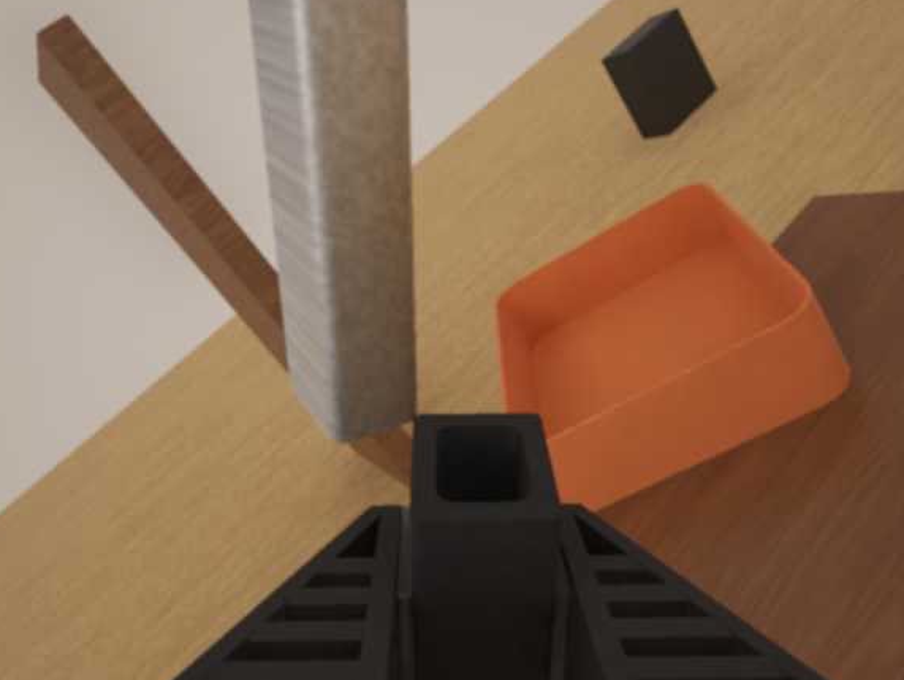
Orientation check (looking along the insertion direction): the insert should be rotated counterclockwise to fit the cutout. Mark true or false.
False

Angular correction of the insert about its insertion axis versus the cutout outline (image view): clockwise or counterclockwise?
clockwise

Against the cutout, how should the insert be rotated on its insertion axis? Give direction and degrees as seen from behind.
Clockwise 28.8°

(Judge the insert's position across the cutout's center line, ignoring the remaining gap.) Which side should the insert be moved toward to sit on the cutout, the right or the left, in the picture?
right

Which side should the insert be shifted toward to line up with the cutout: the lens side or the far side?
the far side

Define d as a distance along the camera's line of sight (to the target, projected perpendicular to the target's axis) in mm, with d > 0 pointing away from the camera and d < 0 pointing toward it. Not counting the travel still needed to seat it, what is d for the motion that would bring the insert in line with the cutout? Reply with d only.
6.9

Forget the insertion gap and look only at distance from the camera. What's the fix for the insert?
Move it away from the camera.
